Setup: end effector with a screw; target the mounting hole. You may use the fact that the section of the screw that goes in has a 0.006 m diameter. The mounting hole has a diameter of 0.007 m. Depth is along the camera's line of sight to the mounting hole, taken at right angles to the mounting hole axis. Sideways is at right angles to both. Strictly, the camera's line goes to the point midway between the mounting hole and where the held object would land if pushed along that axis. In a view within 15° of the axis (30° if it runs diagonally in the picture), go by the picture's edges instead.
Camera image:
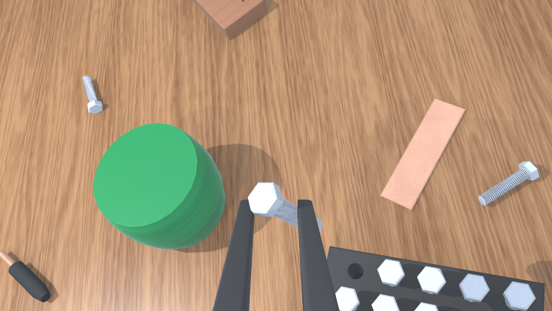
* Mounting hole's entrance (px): (355, 271)
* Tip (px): (315, 226)
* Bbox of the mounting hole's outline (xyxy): [347, 263, 363, 279]
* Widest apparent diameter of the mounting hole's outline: 16 px
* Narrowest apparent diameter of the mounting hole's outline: 16 px
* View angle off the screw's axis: 35°
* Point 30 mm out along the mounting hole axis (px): (346, 252)
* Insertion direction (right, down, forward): [0.25, 0.43, 0.87]

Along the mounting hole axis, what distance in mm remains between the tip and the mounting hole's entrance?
Unclear when looking along the axis: about 43 to 66 mm. A look from the side would settle it.
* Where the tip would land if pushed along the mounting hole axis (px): (339, 268)
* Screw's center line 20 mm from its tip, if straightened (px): (302, 206)

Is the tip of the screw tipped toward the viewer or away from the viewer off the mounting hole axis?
Toward

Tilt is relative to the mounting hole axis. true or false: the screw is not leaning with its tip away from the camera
true

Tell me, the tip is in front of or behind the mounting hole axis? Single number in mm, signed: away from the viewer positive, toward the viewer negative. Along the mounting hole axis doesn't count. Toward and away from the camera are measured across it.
4.2

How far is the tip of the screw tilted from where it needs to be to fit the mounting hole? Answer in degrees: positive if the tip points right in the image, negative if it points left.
+17°

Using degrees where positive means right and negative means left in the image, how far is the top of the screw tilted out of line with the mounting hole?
-17°
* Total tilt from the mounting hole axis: 19°
